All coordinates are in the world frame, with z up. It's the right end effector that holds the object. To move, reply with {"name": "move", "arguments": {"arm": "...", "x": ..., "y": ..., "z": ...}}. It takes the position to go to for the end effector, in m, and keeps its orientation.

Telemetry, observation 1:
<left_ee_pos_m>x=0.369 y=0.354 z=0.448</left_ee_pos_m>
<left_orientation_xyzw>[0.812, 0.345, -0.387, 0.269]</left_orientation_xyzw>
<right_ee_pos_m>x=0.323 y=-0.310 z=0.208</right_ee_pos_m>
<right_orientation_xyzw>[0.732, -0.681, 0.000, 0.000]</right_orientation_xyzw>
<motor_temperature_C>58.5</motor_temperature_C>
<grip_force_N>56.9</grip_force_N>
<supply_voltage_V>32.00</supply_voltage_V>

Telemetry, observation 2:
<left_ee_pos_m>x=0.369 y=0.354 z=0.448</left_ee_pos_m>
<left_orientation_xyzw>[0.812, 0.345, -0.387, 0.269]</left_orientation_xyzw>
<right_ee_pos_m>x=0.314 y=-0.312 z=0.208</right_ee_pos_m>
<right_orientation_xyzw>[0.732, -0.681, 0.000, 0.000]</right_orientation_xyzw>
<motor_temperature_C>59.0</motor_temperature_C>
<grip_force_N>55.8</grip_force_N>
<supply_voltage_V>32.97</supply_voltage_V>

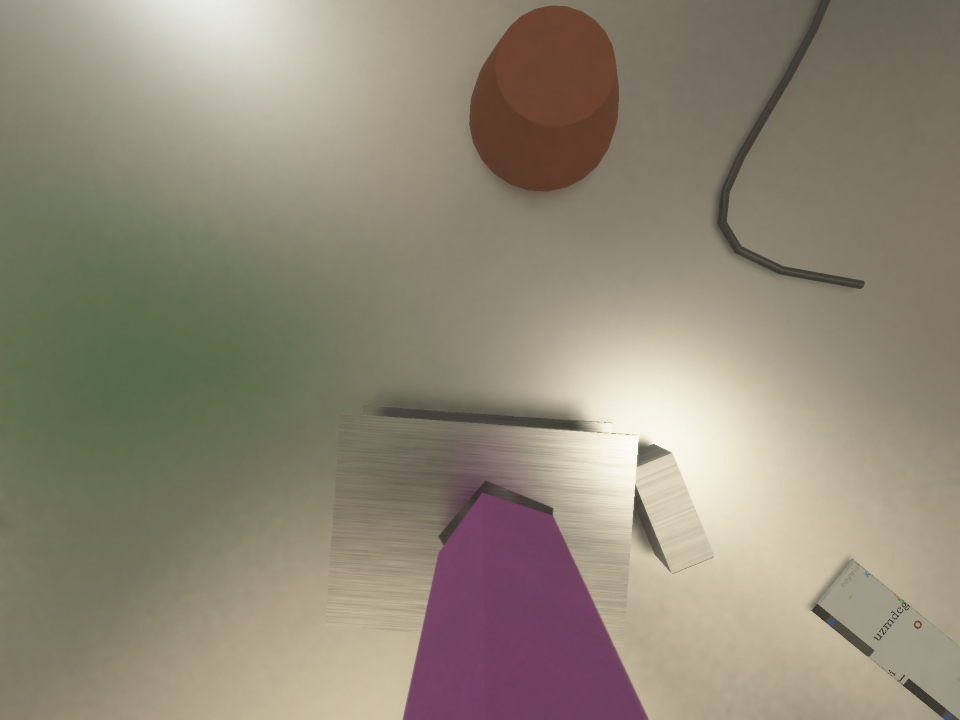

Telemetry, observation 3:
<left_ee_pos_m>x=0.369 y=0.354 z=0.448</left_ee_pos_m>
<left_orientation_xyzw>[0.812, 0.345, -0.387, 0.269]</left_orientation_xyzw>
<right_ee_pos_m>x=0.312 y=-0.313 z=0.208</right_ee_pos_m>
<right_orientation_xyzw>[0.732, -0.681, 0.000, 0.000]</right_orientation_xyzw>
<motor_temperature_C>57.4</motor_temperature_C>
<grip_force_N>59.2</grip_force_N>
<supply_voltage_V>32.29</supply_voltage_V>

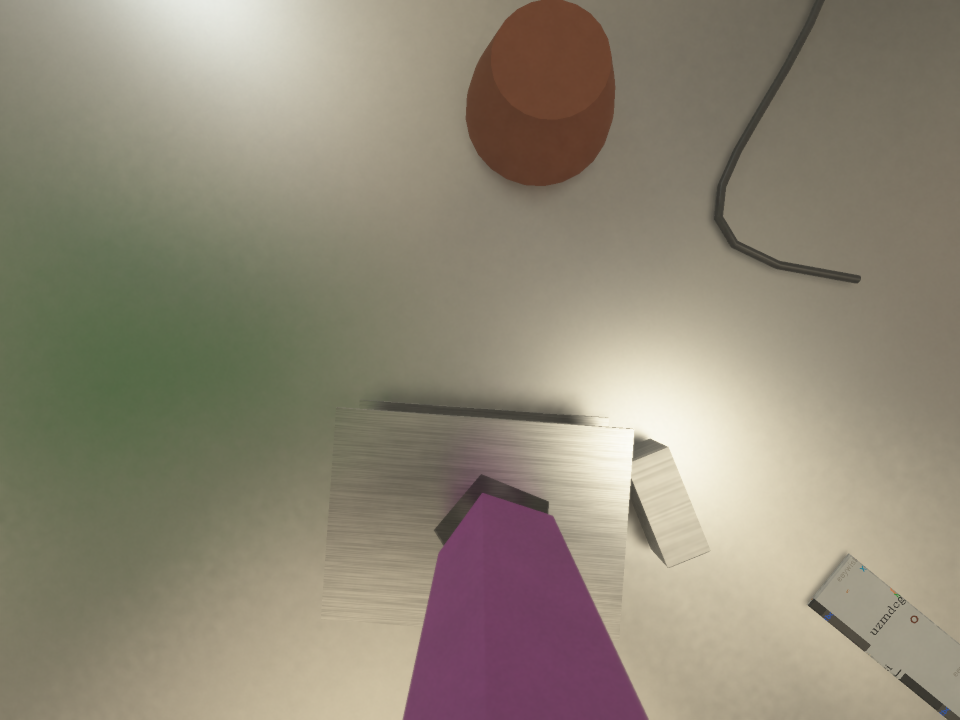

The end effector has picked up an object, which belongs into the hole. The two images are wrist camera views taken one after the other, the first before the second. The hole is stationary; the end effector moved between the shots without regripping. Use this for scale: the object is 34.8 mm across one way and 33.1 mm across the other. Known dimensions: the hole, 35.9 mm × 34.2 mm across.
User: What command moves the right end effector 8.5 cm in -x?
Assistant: {"name": "move", "arguments": {"arm": "right", "x": 0.227, "y": -0.313, "z": 0.208}}
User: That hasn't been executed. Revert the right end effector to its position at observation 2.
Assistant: {"name": "move", "arguments": {"arm": "right", "x": 0.314, "y": -0.312, "z": 0.208}}
